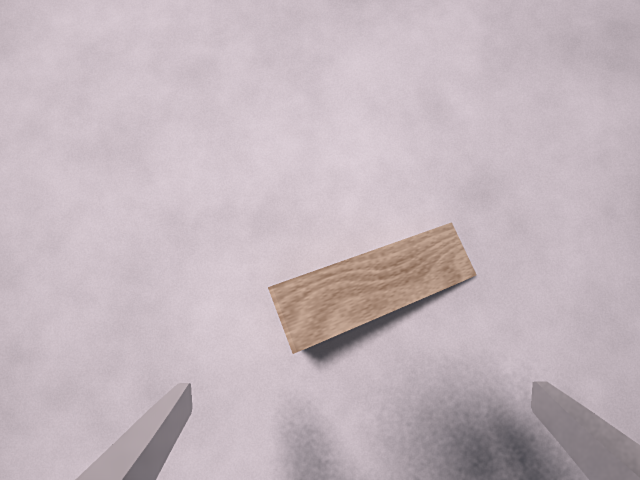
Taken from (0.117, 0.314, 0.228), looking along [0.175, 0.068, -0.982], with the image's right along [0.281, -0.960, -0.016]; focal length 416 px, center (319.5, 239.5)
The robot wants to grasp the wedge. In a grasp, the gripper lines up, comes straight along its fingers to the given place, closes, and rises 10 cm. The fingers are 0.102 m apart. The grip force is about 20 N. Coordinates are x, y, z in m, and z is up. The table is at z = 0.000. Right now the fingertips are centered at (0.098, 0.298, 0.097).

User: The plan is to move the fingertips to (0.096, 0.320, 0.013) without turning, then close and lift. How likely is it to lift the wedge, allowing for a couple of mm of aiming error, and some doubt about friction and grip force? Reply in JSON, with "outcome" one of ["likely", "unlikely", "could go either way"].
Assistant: {"outcome": "unlikely"}

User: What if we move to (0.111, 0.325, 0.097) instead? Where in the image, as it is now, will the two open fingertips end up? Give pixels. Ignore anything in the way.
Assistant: (122, 326) and (450, 324)

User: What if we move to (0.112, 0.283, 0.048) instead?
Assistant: (272, 352) and (516, 350)

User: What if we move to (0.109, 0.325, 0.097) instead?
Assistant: (119, 333) and (448, 331)
